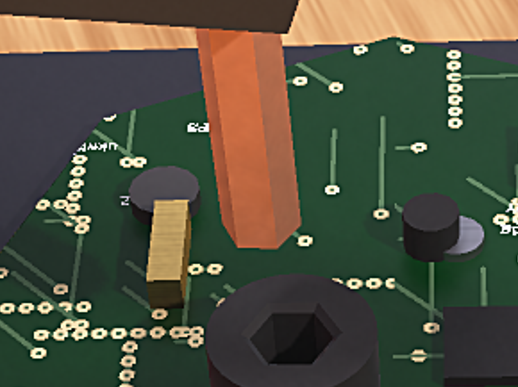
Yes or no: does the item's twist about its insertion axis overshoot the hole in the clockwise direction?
Yes
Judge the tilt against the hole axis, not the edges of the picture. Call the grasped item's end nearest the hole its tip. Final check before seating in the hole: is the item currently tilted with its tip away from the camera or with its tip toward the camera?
It is tilted with its tip 2° away from the camera.
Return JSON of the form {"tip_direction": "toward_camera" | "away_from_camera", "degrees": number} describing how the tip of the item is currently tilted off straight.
{"tip_direction": "away_from_camera", "degrees": 2}
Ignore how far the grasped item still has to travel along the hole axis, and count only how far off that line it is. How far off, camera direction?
2.5 mm too far from the camera.
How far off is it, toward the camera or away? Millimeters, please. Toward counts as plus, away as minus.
-2.5 mm
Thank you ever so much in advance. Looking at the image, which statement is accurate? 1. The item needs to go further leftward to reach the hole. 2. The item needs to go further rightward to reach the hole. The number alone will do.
2
